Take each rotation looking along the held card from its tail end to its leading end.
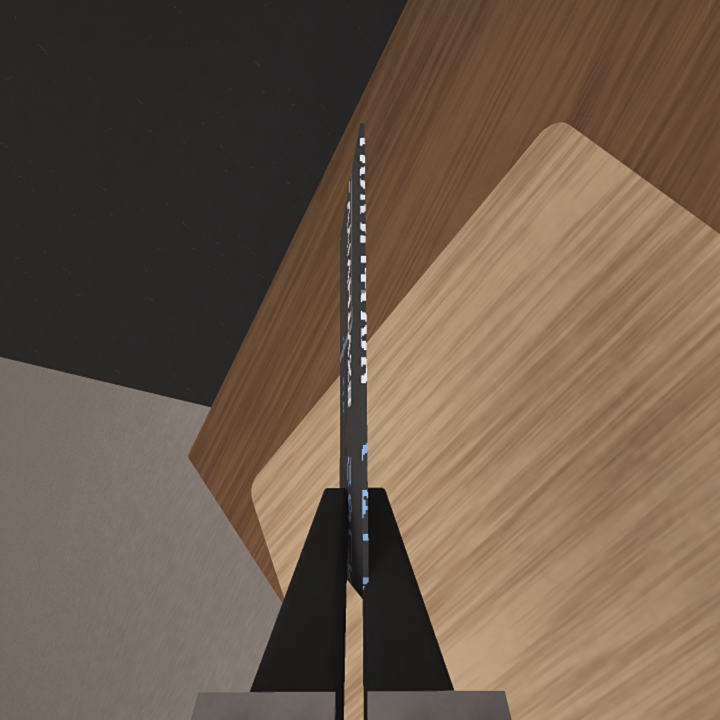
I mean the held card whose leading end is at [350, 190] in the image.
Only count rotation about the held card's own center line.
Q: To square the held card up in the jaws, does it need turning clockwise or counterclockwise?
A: counterclockwise
